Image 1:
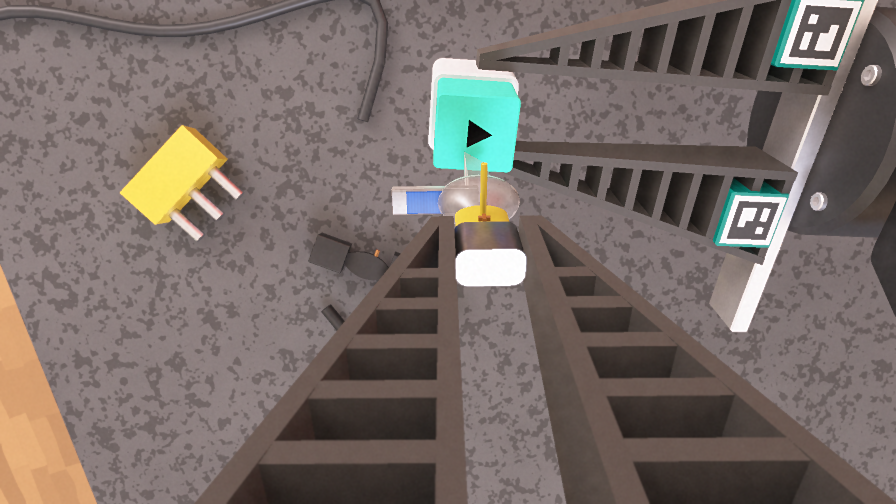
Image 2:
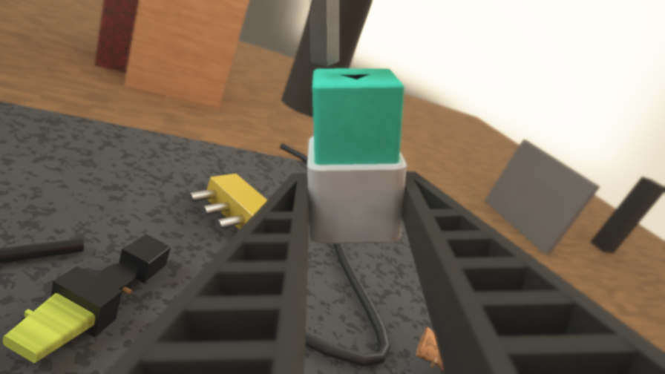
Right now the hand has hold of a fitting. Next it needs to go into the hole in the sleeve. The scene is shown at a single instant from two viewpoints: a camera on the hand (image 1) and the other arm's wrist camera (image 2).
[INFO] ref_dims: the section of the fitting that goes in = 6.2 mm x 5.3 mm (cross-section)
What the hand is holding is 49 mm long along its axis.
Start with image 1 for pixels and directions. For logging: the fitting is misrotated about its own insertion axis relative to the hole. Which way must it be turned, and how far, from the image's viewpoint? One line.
clockwise 4 degrees
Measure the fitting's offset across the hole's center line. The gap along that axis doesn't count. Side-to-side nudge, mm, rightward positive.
2.1 mm
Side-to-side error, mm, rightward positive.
-2.1 mm
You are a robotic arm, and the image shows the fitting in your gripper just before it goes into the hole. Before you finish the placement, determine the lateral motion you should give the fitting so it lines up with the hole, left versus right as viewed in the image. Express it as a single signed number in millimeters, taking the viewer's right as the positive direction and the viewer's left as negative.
+2.1 mm
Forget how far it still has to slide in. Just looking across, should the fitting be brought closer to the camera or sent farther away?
closer
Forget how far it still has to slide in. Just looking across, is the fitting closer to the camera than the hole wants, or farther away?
farther away
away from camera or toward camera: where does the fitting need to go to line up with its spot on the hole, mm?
toward camera, 6.0 mm
